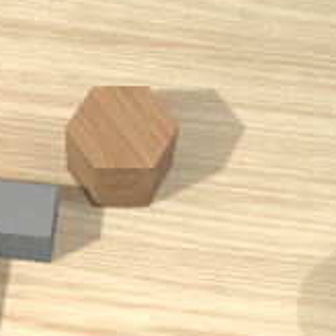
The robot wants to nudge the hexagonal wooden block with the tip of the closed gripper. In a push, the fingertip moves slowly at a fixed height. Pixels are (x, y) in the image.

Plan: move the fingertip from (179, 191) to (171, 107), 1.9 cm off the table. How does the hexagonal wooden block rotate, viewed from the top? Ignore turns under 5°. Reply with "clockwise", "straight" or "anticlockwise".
anticlockwise
